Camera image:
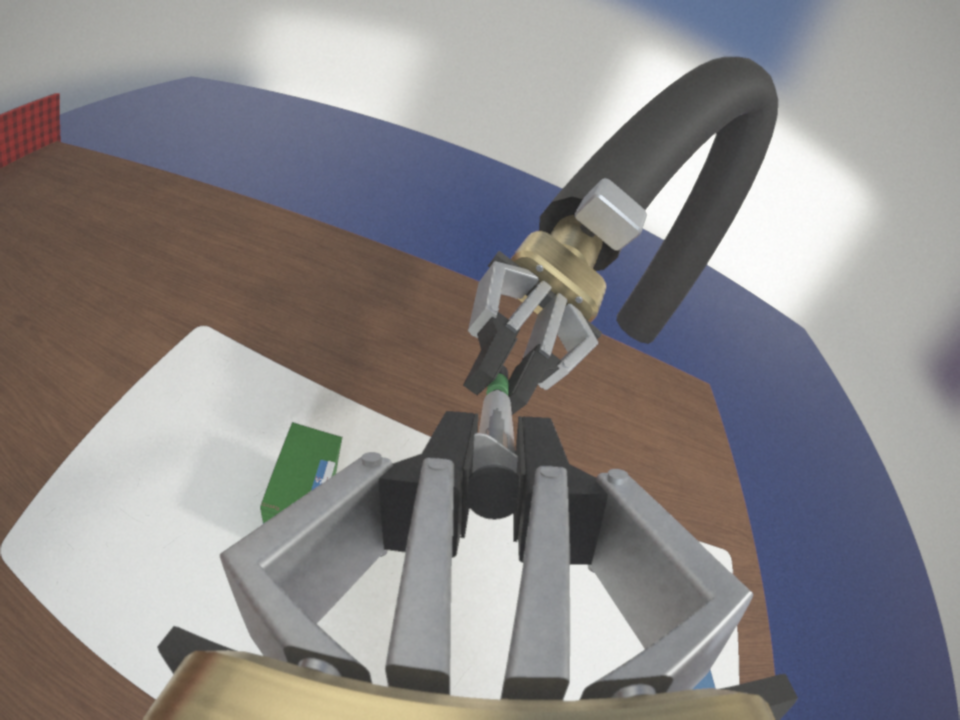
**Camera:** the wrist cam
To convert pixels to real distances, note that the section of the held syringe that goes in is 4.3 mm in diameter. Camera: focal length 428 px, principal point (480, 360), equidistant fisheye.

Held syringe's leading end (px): (497, 393)
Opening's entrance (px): (497, 394)
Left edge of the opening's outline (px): (491, 394)
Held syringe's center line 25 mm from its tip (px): (496, 405)
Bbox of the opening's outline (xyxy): [491, 389, 503, 400]
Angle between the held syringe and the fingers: 7 deg
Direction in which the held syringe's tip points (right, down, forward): [0.05, -0.14, 0.99]
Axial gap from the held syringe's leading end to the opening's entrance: 8.7 mm
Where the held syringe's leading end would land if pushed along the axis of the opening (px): (497, 387)

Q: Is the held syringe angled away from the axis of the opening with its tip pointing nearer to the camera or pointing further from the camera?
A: Further

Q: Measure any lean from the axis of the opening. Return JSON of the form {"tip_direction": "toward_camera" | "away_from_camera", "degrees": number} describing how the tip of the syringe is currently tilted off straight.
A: {"tip_direction": "away_from_camera", "degrees": 7}

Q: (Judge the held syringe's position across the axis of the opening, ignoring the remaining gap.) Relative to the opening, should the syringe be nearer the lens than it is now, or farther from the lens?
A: Farther
